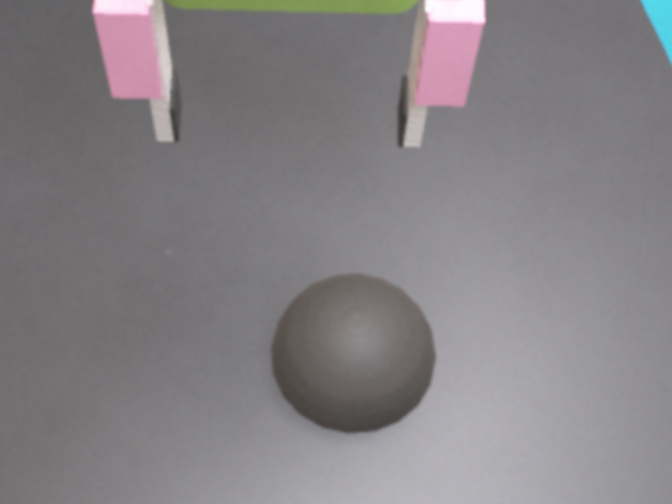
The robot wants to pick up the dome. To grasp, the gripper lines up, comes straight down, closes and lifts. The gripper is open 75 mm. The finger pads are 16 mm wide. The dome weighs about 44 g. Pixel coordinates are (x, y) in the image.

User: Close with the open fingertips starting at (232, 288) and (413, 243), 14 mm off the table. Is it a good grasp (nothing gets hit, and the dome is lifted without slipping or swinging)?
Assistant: No
